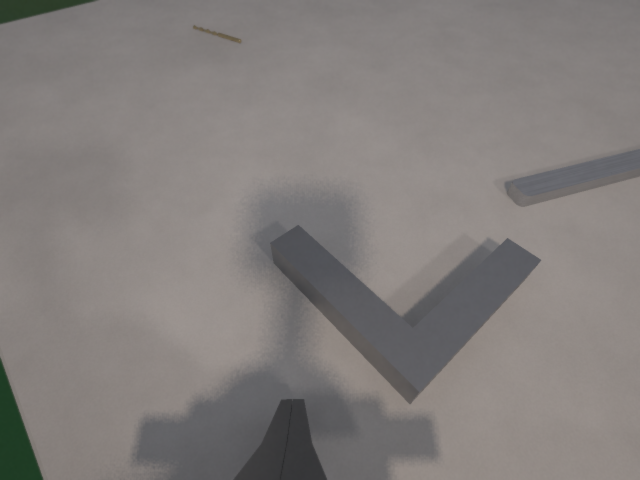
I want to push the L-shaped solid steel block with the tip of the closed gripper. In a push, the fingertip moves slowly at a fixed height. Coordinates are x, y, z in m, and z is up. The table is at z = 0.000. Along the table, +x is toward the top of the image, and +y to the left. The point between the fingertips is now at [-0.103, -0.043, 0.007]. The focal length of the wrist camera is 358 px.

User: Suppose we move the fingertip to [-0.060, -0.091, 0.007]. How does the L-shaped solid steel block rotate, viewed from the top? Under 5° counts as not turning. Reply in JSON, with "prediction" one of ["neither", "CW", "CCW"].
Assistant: {"prediction": "neither"}

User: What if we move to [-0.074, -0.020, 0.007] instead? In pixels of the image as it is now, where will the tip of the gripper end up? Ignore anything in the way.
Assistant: [242, 332]
